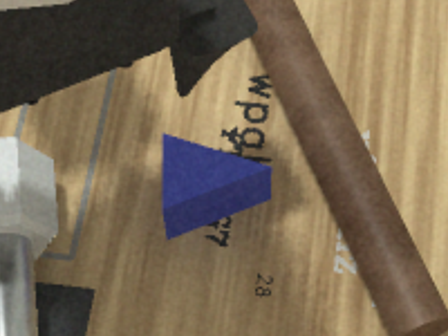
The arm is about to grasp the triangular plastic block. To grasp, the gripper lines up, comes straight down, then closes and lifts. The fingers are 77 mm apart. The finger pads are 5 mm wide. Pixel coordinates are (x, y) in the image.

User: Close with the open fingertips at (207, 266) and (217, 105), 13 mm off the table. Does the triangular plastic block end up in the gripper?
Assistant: Yes
